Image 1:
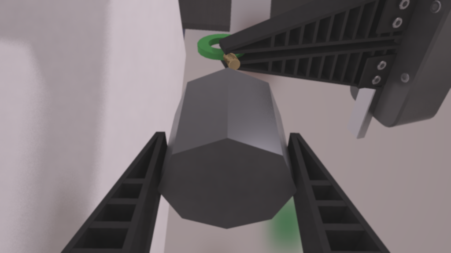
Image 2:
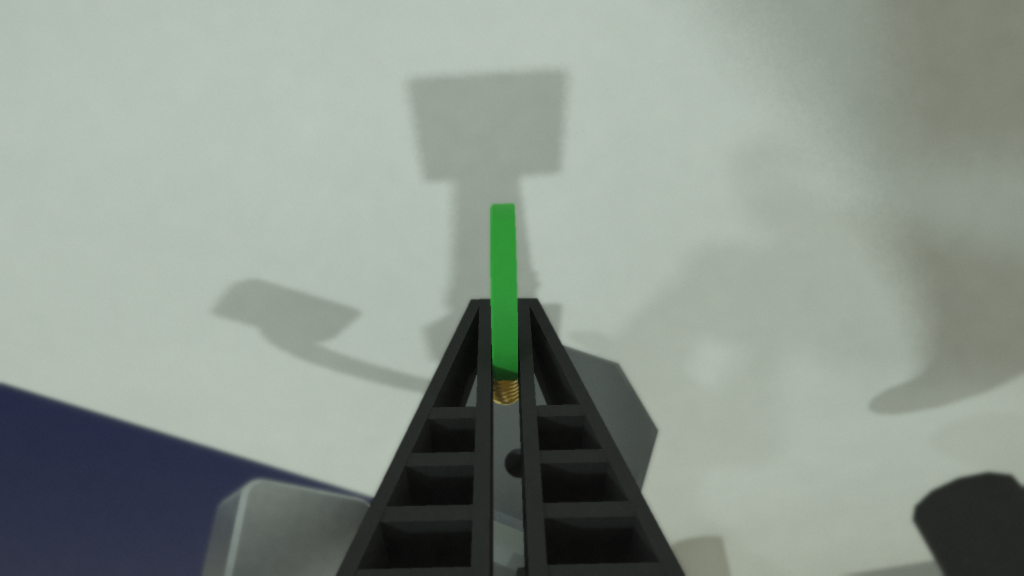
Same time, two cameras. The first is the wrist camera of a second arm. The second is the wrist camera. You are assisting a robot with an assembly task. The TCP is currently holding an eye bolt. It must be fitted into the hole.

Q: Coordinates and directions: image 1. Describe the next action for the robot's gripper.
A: Tilt the eye bolt's rear end 16 deg right, pivoting on its tip. Shift the eye bolt 2.9 mm right and 2.2 mm away from the camera. Then slide it straight in.
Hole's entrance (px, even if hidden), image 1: (244, 99)
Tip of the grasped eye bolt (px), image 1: (234, 65)
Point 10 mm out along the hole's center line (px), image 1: (243, 84)
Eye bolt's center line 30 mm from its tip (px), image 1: (216, 37)
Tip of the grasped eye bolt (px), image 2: (505, 392)
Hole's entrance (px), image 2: (519, 463)
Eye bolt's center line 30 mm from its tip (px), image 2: (502, 222)
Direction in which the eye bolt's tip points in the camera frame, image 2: [0.00, 0.76, 0.64]
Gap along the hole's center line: 21.9 mm
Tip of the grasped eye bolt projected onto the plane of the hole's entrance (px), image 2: (507, 446)
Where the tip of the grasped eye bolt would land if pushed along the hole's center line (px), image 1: (235, 94)
